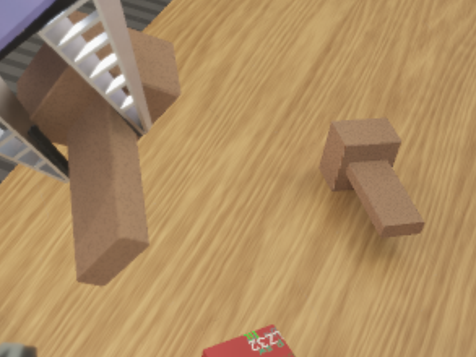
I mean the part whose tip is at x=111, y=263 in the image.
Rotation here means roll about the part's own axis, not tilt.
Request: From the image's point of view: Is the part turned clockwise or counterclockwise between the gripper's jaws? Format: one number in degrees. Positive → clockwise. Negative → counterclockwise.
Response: -16
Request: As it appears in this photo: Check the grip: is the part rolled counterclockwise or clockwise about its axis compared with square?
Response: counterclockwise
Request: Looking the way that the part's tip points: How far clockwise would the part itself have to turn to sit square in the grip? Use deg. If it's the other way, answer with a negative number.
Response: -16
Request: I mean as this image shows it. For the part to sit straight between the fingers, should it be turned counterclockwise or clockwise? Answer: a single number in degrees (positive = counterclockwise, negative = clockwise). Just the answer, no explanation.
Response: -16
